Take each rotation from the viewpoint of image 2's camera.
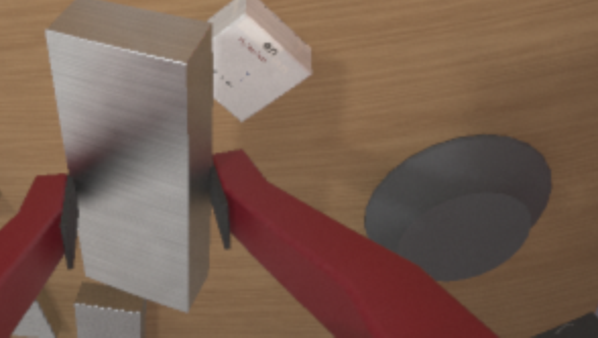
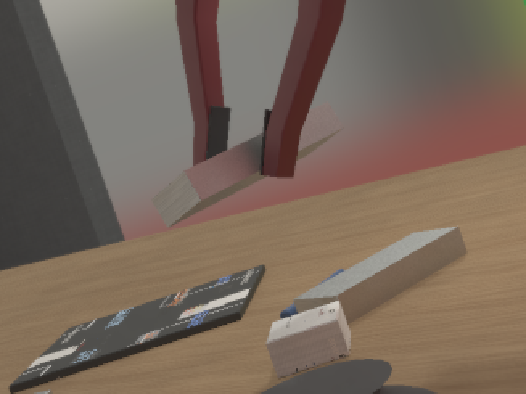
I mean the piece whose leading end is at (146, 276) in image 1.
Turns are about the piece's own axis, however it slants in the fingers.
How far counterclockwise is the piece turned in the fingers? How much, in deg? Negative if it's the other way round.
+31
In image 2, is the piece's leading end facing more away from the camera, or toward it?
Toward
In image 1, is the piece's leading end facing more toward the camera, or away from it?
Away
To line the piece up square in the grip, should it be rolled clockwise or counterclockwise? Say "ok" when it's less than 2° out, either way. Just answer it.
Clockwise
